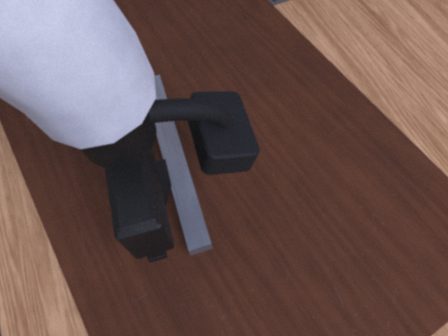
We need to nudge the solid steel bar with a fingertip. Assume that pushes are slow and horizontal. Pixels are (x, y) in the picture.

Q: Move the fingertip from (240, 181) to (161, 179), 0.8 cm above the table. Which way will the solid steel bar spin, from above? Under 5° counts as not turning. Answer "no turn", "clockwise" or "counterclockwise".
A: clockwise
